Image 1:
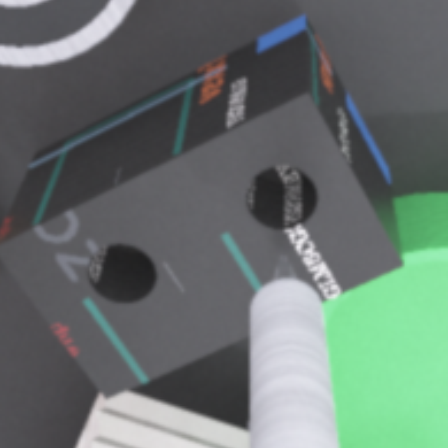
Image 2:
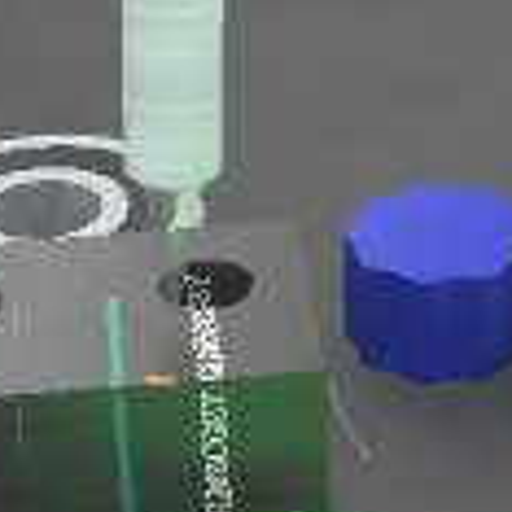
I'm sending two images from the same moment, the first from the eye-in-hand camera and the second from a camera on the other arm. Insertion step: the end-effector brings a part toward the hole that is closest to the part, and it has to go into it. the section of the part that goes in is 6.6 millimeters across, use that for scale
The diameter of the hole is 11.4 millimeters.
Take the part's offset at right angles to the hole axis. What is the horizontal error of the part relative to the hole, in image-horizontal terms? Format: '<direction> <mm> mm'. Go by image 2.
left 4.1 mm
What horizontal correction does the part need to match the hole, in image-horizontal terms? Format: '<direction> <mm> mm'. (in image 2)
right 4.1 mm
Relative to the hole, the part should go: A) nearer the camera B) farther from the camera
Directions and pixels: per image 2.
B
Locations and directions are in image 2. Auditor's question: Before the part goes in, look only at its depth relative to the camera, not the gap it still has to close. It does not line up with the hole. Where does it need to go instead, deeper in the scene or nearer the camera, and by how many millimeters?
Deeper in the scene, 9.0 mm
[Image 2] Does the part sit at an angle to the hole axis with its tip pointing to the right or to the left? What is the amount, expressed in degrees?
left, 3 deg
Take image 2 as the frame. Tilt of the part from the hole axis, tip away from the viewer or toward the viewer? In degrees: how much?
toward, 3 deg
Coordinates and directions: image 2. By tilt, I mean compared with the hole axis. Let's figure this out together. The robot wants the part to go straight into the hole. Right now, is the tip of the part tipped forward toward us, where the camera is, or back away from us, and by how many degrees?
Forward toward us, 3 degrees.
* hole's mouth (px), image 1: (282, 198)
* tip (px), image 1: (283, 258)
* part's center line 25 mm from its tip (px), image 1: (287, 333)
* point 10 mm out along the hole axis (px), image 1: (281, 228)
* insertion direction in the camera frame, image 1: [-0.01, -0.50, 0.87]
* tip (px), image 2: (172, 312)
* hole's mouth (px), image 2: (206, 284)
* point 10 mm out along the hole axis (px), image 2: (202, 210)
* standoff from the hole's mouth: 2.0 mm
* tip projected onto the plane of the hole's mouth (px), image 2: (173, 327)
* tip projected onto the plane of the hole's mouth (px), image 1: (283, 252)
